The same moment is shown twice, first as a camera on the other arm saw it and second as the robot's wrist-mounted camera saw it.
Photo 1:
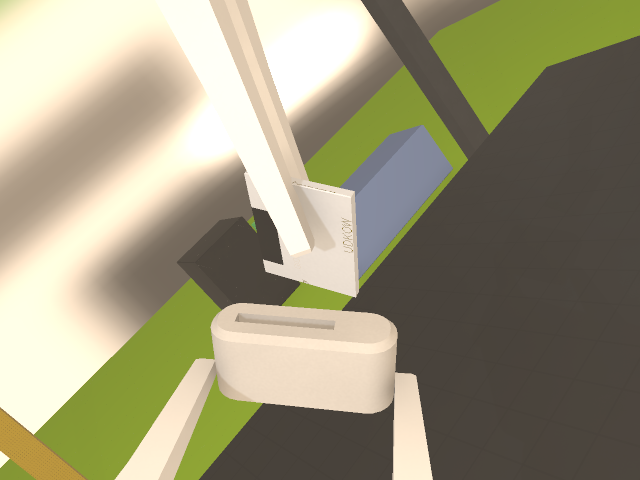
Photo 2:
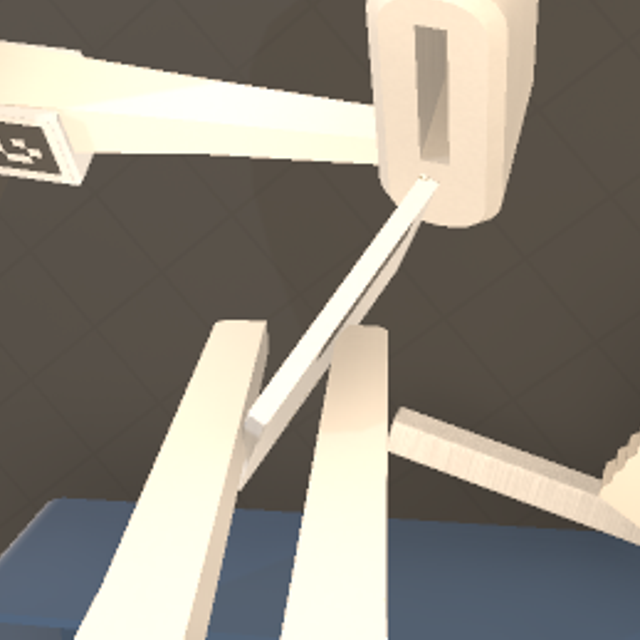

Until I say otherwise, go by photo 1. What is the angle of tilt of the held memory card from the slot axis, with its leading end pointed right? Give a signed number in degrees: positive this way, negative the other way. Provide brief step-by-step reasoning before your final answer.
Leading end at (311, 281)
30 mm back along its center line: (298, 188)
If it were straight, that would be at (308, 166)
The difference has a component of 10.9 px left
At about 4.71 px/mm, that's 10.9 / 4.71 = 2.3 mm
Its rear end leans asin(2.3 / 30) = 4° that way, so its leading end points right
Answer: 4
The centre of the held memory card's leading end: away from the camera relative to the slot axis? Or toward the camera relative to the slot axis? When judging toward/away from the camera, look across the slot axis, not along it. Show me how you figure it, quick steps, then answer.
Photo 1: leading end at (311, 281), slot at (285, 321)
Photo 2: leading end at (409, 224), slot at (432, 99)
Let g be the gap along the axis, d the offset away from photo 1's camera, and s the offset to the right in photo 1
s ≈ 7.0 mm
In photo 1 it looks 9.1 mm out along the axis: 0.8 g + 0.6 d - 0.02 s = 9.1
In photo 2 it looks 1.6 mm across the axis (right is positive): 0.92 d + 0.39 s = 1.6
Solving: g = 12.5 mm, d = -1.2 mm
Answer: Toward
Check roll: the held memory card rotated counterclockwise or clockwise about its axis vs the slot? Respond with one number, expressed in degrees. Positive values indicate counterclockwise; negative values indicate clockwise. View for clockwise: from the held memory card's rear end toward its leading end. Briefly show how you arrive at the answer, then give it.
Across its leading end, its midline runs from (267, 269) to (357, 294)
Matched to the slot, that would run from (263, 278) to (360, 284)
So it's rolled about 15° clockwise
Answer: -15
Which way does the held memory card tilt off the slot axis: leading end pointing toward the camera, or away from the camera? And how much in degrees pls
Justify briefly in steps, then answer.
If it were straight, the held memory card would be seen about 57° from end-on
It's seen about 40° from end-on
Its rear end leans 57 - 40 = 17° toward the camera, so its leading end points away from the camera
Answer: Away, 17°
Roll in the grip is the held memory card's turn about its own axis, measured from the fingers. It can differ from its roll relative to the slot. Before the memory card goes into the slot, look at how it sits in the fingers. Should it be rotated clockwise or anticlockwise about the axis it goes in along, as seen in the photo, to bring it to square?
It should be rotated anticlockwise.
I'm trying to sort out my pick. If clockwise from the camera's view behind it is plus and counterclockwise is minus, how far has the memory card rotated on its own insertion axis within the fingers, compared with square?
16°
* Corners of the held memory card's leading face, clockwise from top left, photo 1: (269, 266), (359, 291), (356, 298), (265, 272)
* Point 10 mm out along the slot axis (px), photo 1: (283, 288)
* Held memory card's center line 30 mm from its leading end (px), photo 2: (254, 439)
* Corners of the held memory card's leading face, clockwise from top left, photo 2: (423, 171), (440, 182), (396, 270), (381, 260)
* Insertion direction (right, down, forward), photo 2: [0.26, -0.76, 0.60]
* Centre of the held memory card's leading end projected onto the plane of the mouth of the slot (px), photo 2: (435, 135)
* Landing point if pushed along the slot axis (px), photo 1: (312, 322)
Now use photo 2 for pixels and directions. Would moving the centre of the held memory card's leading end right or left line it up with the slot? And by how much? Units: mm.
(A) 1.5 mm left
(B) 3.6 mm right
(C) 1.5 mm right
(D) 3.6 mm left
A
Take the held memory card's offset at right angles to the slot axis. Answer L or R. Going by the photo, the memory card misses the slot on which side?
R
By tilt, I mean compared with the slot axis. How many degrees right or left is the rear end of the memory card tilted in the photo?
17° left.
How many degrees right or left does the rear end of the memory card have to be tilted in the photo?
17° right.
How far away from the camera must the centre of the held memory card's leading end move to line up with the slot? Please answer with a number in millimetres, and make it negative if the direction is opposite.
-6.9
